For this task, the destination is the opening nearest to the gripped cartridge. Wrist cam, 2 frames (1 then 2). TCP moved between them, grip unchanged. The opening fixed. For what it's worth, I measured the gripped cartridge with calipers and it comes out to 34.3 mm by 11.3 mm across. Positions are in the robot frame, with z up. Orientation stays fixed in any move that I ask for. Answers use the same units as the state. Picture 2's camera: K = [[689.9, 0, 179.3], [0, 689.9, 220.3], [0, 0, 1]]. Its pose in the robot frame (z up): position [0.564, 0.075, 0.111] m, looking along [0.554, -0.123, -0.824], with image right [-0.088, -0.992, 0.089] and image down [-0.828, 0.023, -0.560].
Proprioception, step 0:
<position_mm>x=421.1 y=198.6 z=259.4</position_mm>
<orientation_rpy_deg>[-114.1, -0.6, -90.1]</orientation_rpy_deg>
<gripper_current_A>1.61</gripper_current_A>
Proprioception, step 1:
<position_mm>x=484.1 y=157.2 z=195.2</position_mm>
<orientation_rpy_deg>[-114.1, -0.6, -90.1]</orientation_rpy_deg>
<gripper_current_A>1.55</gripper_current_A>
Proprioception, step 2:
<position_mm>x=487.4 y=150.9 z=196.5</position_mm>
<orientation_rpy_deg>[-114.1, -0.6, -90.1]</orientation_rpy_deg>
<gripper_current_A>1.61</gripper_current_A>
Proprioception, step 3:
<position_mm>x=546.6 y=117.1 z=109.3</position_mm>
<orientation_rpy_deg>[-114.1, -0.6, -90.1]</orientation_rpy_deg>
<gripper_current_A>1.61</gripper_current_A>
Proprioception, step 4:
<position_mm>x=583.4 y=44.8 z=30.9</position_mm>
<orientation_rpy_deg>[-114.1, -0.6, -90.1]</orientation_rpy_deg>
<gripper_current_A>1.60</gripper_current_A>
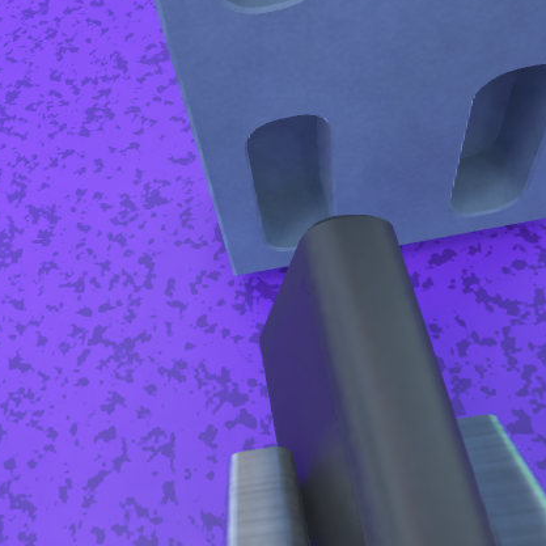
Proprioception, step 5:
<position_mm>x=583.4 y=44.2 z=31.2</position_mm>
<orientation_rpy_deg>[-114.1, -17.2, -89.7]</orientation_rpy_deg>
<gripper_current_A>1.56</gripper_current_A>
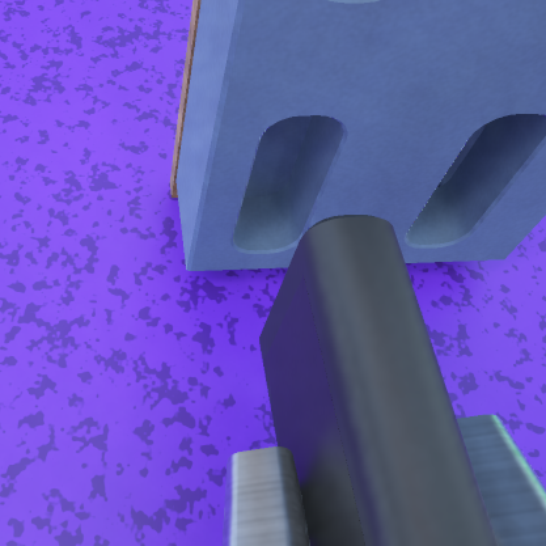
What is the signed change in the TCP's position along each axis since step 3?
x=36.8 y=-72.9 z=-78.1
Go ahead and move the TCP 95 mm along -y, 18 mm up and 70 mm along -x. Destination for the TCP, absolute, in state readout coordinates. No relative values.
x=513.4 y=-50.8 z=49.2
